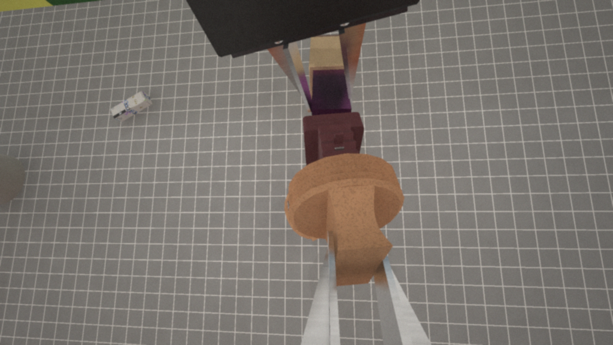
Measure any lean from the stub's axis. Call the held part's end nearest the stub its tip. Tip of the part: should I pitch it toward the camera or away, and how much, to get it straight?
Away, 9°

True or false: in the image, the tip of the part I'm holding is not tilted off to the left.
False

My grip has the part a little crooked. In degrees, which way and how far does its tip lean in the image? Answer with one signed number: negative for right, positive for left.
5°

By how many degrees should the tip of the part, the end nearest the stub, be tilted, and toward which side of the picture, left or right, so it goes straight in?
5° to the right

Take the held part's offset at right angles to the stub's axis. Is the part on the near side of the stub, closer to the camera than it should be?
Yes

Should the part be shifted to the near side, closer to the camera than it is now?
No

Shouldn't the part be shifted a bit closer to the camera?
No
